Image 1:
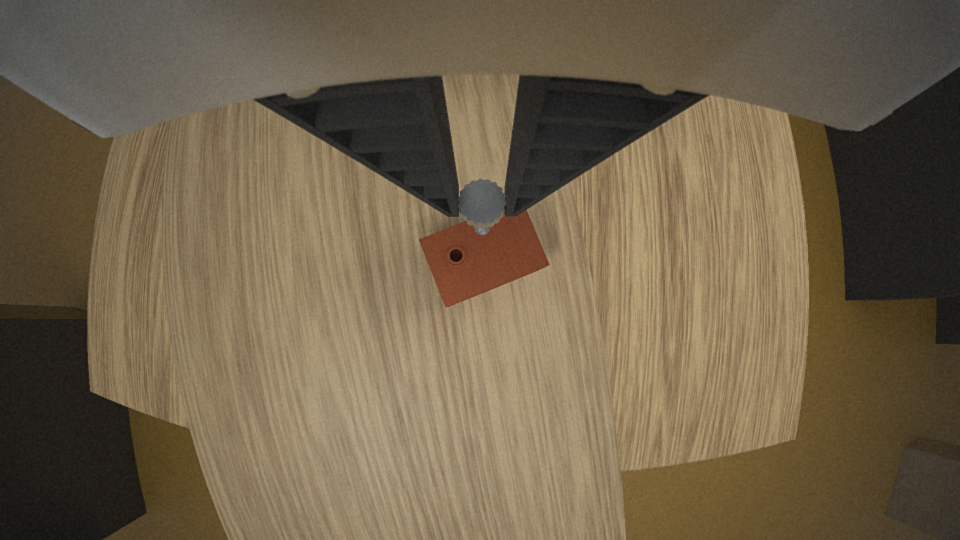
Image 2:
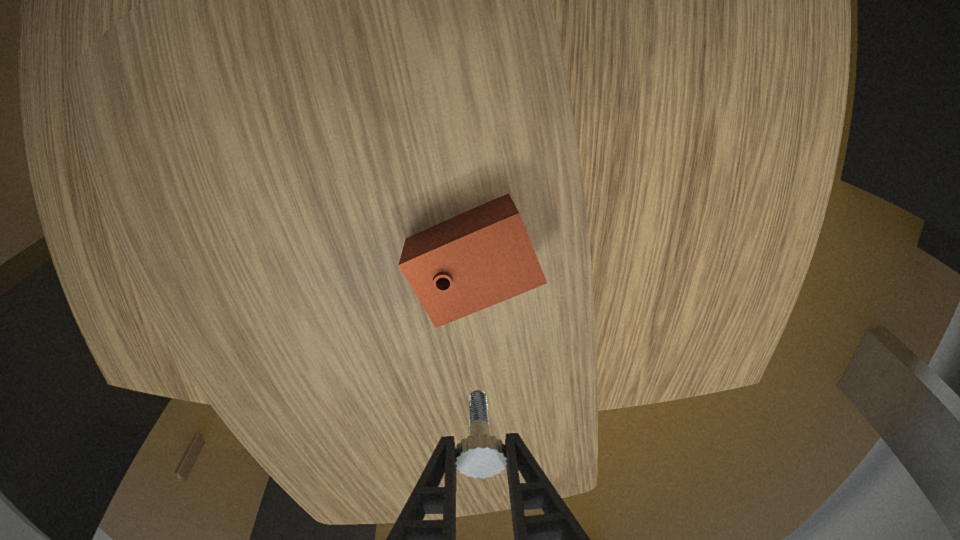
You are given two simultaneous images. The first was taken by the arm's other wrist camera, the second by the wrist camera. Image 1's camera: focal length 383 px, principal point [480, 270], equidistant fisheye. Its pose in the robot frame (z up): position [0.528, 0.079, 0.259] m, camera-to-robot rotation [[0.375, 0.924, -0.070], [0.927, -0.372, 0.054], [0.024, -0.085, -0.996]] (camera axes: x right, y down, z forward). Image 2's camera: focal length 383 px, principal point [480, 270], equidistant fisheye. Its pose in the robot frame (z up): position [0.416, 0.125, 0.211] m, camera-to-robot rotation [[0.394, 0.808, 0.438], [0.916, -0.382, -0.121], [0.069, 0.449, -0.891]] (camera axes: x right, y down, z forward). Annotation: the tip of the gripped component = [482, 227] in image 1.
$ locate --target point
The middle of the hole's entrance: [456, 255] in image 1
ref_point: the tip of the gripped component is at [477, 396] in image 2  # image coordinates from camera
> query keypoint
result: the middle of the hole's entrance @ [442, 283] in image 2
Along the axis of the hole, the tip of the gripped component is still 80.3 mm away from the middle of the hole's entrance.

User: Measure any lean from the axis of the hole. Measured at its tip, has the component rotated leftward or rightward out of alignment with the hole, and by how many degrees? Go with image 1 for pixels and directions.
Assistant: Rightward, 2°
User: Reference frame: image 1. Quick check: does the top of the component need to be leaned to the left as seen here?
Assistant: No.
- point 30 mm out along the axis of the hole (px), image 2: [441, 316]
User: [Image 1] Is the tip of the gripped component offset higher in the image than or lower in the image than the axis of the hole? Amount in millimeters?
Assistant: higher, 0.5 mm
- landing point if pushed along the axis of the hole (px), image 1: [478, 254]
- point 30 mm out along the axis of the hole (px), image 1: [453, 248]
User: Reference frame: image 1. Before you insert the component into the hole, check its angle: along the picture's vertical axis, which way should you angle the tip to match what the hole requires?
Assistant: Up
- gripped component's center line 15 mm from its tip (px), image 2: [479, 428]
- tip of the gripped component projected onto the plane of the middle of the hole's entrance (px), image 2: [467, 281]
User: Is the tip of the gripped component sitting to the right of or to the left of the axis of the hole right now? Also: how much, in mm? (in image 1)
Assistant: right, 12.6 mm
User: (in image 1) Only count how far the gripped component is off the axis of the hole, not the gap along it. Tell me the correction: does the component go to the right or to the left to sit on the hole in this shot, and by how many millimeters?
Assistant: To the left, 12.6 millimeters
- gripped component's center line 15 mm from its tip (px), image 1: [482, 215]
